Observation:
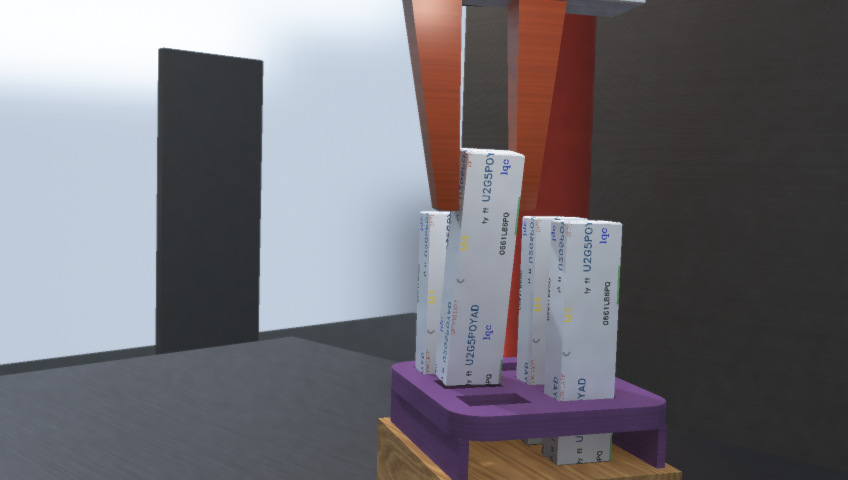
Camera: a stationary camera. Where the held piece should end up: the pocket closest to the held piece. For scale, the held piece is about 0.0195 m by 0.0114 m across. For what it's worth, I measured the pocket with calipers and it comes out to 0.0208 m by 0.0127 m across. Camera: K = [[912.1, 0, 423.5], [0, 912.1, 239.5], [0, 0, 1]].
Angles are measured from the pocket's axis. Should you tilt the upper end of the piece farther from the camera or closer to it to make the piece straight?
farther

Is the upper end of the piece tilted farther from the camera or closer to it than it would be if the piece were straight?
closer

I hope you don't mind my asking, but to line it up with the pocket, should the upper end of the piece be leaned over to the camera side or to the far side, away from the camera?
Far side

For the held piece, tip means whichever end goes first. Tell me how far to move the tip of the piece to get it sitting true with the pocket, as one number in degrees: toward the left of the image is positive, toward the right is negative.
-4°

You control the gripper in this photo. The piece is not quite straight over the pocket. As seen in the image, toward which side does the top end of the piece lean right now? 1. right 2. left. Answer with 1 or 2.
1

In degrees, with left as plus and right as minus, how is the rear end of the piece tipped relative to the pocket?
-4°
